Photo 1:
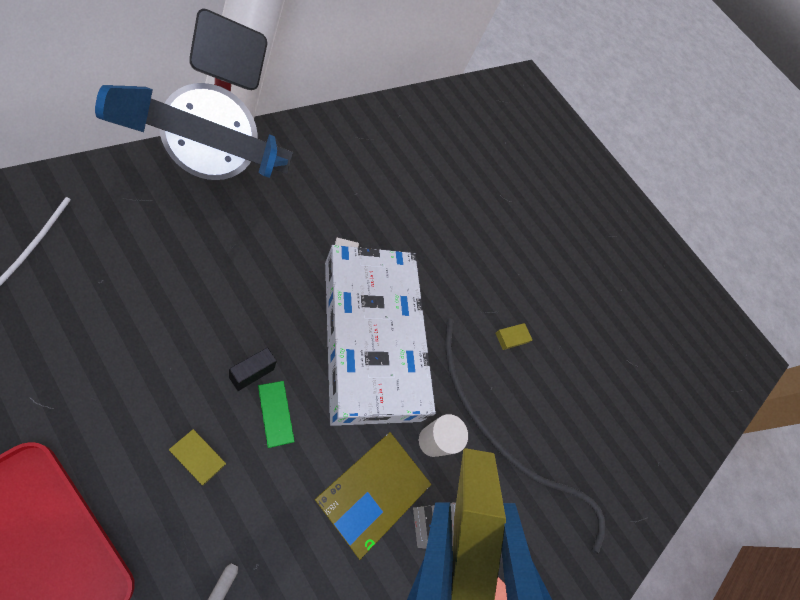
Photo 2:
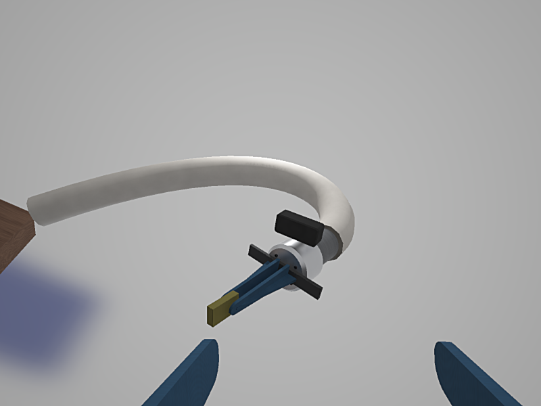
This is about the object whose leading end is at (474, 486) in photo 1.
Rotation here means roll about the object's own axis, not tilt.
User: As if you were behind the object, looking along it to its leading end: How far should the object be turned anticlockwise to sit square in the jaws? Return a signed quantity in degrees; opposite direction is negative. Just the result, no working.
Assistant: 10

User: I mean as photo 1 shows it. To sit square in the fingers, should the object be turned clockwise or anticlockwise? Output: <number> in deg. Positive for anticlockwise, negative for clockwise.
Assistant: 10
